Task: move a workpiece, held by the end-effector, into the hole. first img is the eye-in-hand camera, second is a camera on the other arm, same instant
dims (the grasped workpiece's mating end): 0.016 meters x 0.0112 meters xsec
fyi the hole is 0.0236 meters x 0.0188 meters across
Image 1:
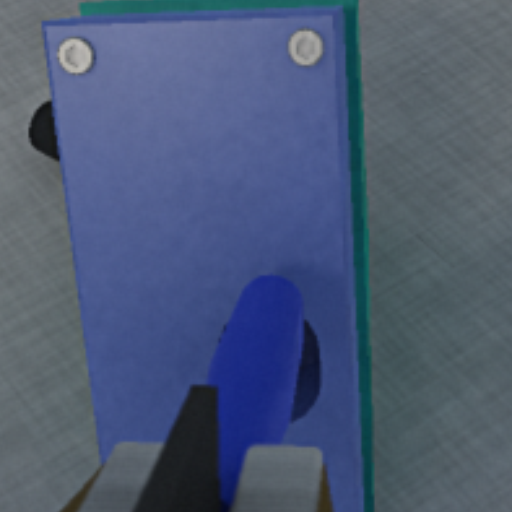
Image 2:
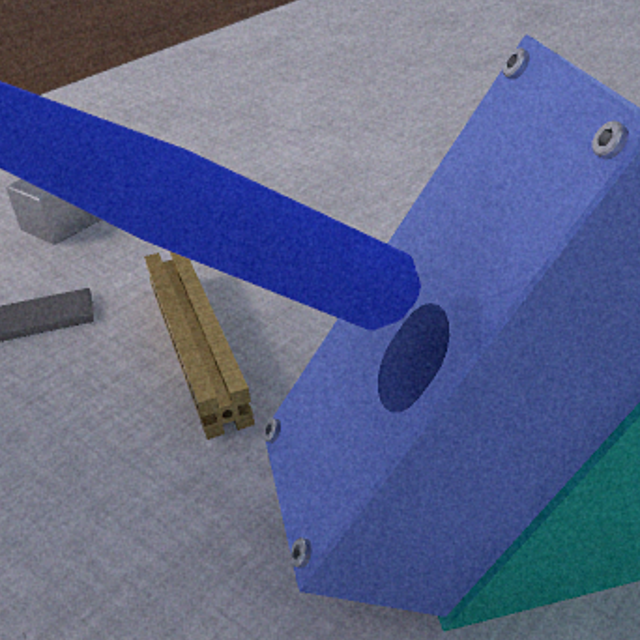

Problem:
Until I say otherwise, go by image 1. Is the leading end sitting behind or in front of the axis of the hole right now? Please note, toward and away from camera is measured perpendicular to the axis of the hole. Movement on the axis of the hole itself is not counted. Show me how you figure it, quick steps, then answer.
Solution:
Image 1: leading end at (273, 316), hole at (269, 366)
Image 2: leading end at (404, 299), hole at (411, 357)
Let g be the gap along the axis, d the offset away from image 1's camera, and s the offset to the right in image 1
s ≈ -1.9 mm
In image 1 it looks -8.4 mm out along the axis: 0.3 g + 0.95 d + 0.01 s = -8.4
In image 2 it looks 4.9 mm out along the axis: 0.84 g + 0.4 d - 0.37 s = 4.9
Solving: g = 10.8 mm, d = -12.2 mm
So: in front
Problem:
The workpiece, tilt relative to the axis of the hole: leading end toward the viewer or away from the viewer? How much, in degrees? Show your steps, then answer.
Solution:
If it were straight, the workpiece would be seen about 15° from end-on
It's seen about 13° from end-on
Its tail end leans 15 - 13 = 2° toward the viewer, so its leading end points away from the viewer
So: away, 2°
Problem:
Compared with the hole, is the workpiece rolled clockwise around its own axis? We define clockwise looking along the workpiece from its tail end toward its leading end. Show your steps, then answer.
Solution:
Across its leading end, its midline runs from (253, 316) to (292, 317)
Matched to the hole, that would run from (253, 317) to (292, 315)
So it's rolled about 3° clockwise
So: yes
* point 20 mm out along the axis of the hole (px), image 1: (260, 400)
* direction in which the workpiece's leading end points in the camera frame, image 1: [-0.01, -0.37, 0.93]
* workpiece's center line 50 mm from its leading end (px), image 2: (150, 189)
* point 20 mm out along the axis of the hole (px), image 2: (326, 327)
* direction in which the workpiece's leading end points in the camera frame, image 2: [0.81, 0.32, 0.50]
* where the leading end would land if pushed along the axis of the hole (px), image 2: (449, 317)
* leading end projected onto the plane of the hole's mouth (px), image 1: (277, 301)
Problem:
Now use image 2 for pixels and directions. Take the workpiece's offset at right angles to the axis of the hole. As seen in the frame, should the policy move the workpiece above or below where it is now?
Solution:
Below
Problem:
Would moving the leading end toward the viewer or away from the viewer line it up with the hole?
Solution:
away
